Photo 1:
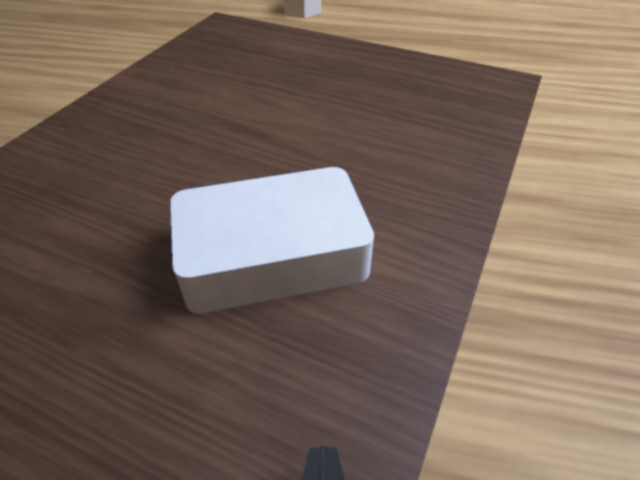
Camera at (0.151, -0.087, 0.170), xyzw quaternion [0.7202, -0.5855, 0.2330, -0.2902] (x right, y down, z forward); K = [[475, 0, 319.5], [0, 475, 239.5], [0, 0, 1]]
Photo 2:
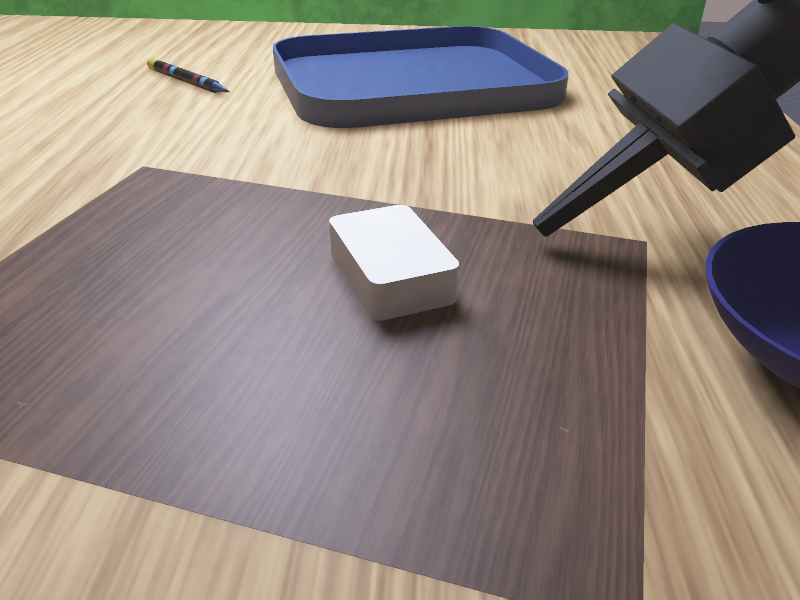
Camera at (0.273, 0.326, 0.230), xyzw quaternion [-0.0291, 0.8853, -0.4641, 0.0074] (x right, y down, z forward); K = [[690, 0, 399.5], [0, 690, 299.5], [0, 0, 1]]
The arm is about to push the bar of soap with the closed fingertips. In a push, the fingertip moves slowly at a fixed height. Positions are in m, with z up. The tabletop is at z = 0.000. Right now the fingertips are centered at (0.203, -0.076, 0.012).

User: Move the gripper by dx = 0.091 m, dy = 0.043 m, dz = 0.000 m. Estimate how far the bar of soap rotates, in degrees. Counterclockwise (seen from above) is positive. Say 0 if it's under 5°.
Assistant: 0

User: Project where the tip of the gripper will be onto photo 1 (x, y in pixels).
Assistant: (272, 239)

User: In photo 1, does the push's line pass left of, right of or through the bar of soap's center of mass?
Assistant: Through it

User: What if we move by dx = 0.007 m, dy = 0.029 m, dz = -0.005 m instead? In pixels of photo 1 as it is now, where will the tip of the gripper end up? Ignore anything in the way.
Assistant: (245, 429)
